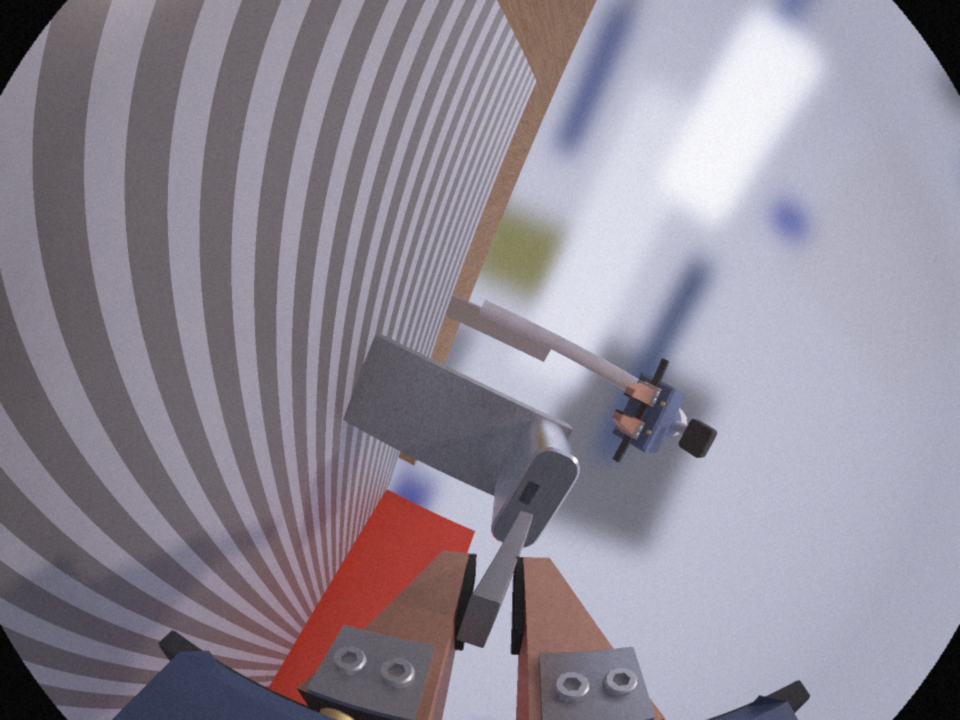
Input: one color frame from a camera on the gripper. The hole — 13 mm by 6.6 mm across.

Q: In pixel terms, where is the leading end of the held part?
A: [522, 525]

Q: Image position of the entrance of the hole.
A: [528, 493]

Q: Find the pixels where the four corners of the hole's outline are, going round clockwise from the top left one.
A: [529, 480], [540, 485], [528, 505], [517, 500]

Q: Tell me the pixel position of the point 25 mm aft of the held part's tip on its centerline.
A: [515, 542]

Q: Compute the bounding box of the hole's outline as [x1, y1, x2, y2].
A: [517, 480, 540, 505]

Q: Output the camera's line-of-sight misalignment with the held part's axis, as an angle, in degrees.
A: 15

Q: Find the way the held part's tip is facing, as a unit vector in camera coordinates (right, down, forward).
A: [0.22, 0.23, 0.95]

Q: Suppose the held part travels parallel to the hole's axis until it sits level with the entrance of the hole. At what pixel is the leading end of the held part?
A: [521, 492]

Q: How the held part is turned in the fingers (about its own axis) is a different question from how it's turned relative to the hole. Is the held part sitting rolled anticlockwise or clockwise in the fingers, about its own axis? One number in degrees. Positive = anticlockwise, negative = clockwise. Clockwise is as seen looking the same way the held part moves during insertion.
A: -11

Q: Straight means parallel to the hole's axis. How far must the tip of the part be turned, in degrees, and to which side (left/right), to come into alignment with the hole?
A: 6 degrees, left

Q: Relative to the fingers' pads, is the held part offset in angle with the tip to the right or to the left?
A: Right

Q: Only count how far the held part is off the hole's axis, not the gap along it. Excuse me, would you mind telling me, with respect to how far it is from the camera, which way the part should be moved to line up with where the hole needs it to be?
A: Farther from the camera

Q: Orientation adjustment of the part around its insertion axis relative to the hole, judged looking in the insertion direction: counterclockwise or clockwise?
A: clockwise

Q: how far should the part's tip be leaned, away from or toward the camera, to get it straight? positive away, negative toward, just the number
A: -19°

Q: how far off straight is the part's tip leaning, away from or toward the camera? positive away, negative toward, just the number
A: +19°

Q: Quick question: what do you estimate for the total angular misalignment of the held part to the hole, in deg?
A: 20
